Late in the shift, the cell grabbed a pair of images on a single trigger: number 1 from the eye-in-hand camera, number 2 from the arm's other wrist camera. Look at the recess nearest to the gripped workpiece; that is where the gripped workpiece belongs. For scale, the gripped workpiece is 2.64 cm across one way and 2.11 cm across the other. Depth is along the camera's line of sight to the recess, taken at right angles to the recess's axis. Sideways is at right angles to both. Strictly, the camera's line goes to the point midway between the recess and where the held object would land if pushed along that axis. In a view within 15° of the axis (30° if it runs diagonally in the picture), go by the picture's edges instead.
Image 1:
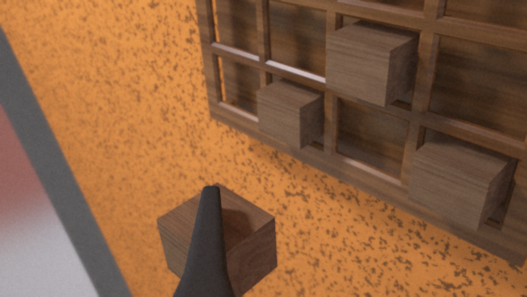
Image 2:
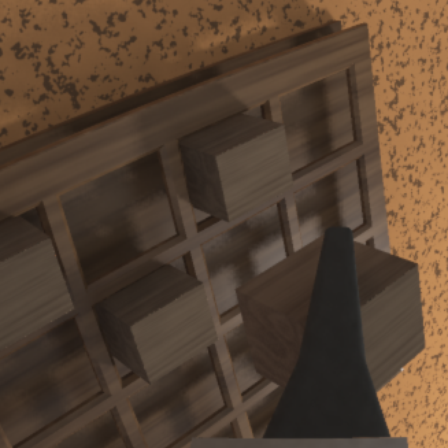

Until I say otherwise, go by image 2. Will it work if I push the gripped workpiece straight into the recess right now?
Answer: Yes. It's lined up and straight, so slide it straight in.
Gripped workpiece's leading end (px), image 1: x=247, y=223
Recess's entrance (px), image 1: x=366, y=139
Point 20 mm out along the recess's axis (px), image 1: x=336, y=160
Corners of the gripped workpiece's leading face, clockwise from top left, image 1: x=217, y=181, x=275, y=216, x=277, y=266, x=224, y=229
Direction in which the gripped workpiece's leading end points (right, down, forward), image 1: [0.70, -0.42, 0.58]
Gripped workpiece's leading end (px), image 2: x=291, y=301
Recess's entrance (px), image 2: x=125, y=218
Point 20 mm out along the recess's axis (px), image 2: x=164, y=238
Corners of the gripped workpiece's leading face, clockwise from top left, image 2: x=234, y=289, x=327, y=231, x=340, y=310, x=255, y=372
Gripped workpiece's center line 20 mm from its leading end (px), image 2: x=362, y=333
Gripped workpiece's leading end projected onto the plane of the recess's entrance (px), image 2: x=125, y=218
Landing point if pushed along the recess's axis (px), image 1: x=366, y=139
